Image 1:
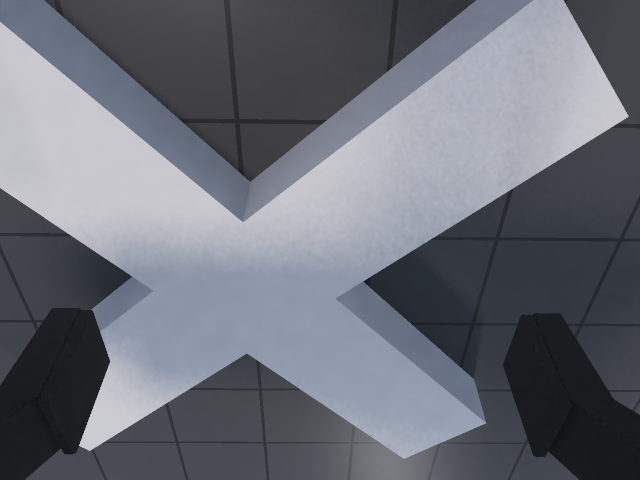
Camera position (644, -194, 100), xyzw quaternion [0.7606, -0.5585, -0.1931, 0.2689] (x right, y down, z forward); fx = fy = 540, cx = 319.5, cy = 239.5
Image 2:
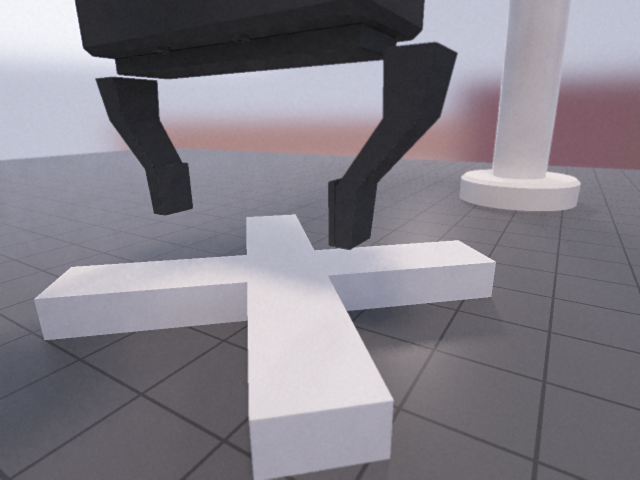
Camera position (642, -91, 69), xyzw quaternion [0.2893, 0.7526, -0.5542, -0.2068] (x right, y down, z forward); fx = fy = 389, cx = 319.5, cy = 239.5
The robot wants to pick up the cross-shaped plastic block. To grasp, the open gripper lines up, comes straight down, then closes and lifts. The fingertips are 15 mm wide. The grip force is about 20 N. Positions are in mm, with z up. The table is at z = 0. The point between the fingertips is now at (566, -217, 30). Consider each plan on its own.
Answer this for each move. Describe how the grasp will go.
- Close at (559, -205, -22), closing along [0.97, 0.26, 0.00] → A finger hits the table on the way in.
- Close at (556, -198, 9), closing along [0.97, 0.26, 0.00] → It's held firmly, and lifts cleanly.
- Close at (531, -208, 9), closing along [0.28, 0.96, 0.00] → A finger hits the cross-shaped plastic block on the way in.
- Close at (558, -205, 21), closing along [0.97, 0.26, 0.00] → The fingers miss it, and close on air.
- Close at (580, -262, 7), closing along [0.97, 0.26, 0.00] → A finger hits the cross-shaped plastic block on the way in.
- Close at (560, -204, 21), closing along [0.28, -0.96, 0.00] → The fingers miss it, and close on air.
